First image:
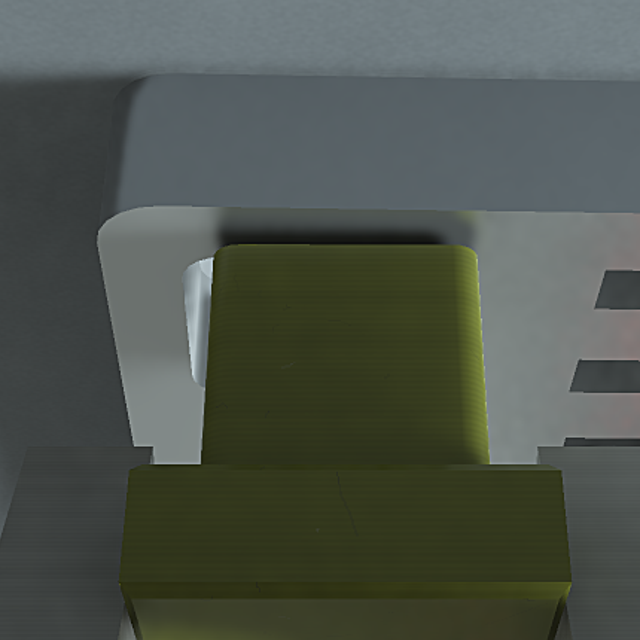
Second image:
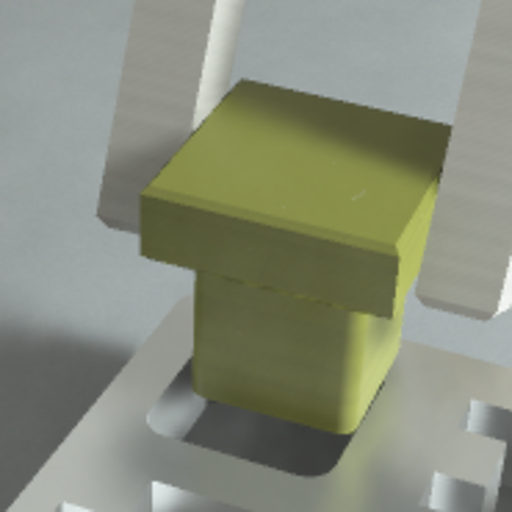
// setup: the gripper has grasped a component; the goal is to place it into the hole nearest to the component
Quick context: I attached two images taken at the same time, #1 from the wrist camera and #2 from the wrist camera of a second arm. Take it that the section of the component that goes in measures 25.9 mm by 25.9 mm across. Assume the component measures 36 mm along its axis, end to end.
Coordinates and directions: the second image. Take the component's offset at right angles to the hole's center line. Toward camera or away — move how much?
6 mm toward the camera.

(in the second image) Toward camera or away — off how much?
6 mm away from the camera.

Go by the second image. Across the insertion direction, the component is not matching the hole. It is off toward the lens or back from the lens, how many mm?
Back from the lens, 6 mm.

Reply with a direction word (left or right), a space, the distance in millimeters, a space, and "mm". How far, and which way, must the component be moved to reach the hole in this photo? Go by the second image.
left 4 mm

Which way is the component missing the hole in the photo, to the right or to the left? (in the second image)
It's missing it to the right.

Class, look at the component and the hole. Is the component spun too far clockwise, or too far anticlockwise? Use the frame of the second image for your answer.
anticlockwise
